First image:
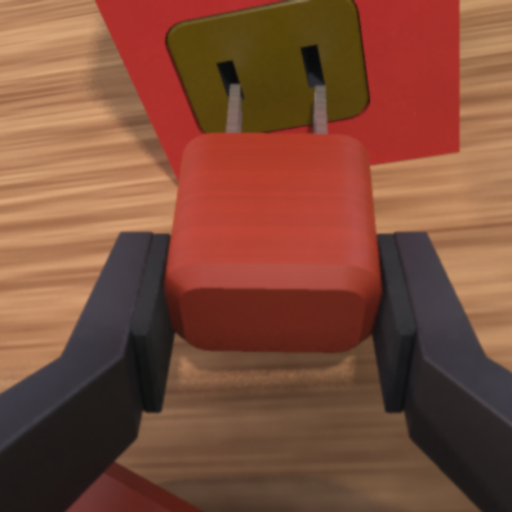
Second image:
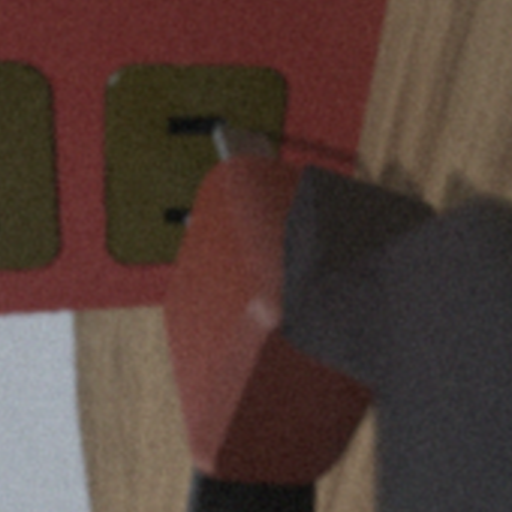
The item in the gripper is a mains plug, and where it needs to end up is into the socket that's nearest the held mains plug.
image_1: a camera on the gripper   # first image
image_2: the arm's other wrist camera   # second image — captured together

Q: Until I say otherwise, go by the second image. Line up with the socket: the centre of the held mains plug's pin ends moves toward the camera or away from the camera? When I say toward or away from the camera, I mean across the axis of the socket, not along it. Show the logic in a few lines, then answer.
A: The second image: tip at (224, 179), socket at (194, 172)
The first image: tip at (277, 101), socket at (271, 74)
Let g be the gap along the axis, d the offset away from the second image's camera, and s the offset to the right in the second image
s ≈ 3.2 mm
In the second image it looks 2.0 mm out along the axis: 0.52 g + 0.85 d - 0.02 s = 2.0
In the first image it looks 1.0 mm across the axis (right is positive): -0.8 d + 0.59 s = 1.0
Solving: g = 2.2 mm, d = 1.1 mm
So: Toward
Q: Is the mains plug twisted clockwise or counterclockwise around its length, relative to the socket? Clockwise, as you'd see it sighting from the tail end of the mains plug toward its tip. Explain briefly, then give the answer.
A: Across its tip, its midline runs from (200, 174) to (247, 184)
Matched to the socket, that would run from (199, 179) to (248, 179)
So it's rolled about 12° clockwise
So: Clockwise
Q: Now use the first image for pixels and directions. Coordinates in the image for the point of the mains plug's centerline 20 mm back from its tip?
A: (275, 192)
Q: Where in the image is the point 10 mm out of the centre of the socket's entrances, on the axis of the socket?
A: (270, 118)
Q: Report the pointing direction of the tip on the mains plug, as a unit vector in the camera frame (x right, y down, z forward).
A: [0.02, -0.80, 0.60]
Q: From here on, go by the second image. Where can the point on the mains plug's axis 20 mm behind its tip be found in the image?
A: (255, 272)
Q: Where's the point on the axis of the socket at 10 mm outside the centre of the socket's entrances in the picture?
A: (210, 215)
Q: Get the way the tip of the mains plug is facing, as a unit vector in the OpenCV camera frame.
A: [-0.23, -0.68, 0.69]
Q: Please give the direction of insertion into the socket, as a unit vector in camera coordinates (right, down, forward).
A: [-0.27, -0.68, 0.68]
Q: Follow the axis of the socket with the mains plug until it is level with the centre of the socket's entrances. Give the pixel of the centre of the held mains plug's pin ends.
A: (221, 170)
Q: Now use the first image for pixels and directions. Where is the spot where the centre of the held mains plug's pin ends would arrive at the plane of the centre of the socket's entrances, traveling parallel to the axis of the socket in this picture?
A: (277, 92)
